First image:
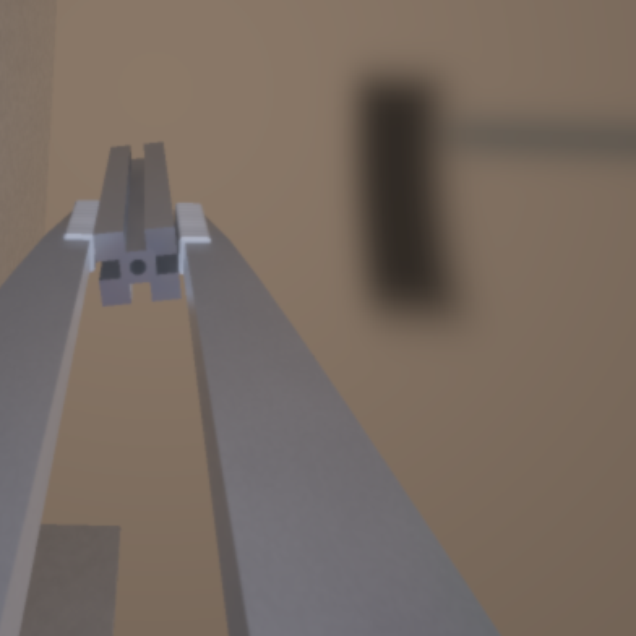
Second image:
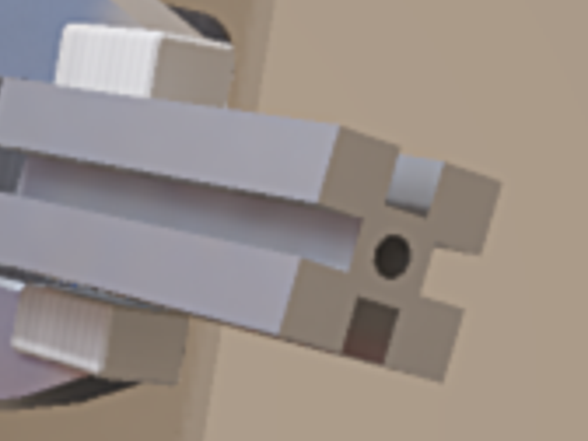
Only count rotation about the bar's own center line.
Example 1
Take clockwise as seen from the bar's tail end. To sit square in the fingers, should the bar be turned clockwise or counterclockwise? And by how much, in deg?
8° clockwise

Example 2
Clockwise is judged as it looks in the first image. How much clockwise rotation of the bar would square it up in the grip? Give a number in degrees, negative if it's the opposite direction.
8

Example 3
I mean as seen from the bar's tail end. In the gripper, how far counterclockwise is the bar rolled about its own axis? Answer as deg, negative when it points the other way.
8

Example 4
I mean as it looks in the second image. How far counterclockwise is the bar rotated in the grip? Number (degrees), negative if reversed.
-8
